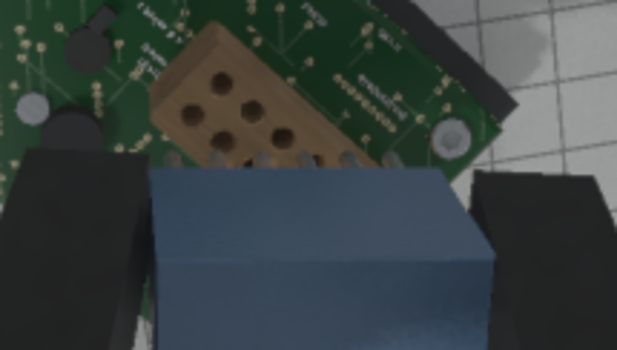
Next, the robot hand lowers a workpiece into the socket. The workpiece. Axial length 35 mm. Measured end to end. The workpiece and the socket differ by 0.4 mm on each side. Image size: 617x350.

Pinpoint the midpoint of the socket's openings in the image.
[283, 167]
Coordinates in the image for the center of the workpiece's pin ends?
[281, 179]
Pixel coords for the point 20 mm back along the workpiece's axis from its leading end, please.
[304, 248]
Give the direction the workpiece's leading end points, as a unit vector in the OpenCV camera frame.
[-0.13, -0.24, 0.96]
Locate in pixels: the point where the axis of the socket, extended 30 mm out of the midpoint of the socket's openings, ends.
[317, 270]
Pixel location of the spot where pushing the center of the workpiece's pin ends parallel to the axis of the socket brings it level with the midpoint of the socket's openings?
[275, 161]
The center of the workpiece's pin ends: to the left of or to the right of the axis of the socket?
left
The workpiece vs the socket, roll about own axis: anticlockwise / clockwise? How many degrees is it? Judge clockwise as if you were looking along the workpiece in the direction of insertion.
anticlockwise, 41°
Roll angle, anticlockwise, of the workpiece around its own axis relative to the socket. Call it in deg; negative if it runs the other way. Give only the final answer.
+41
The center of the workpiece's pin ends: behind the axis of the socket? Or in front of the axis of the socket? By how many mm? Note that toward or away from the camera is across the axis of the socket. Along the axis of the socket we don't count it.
in front, 1 mm
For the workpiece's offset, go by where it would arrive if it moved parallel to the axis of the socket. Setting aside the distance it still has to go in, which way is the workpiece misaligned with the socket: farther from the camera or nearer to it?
Nearer
